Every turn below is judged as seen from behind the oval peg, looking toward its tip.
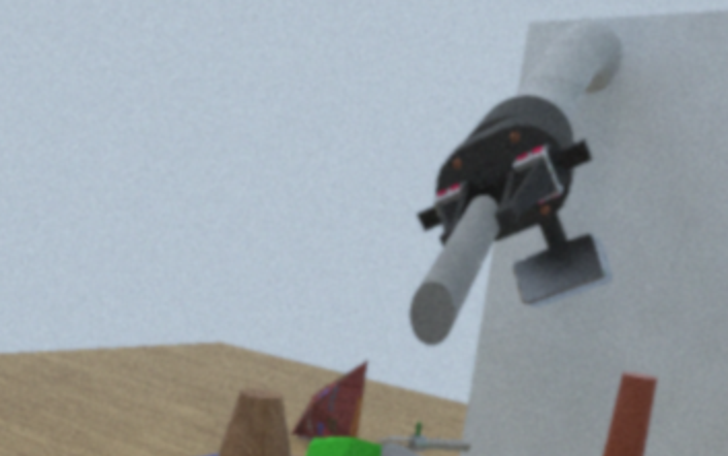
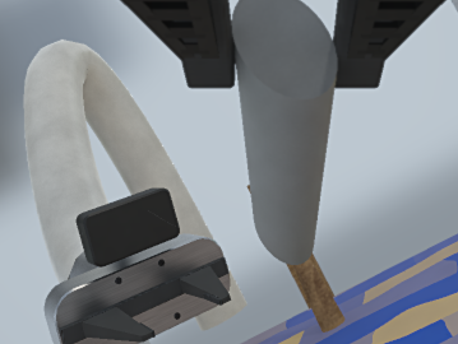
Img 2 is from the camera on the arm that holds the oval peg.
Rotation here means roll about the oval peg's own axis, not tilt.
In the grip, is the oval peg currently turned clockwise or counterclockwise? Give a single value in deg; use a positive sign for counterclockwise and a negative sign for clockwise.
30
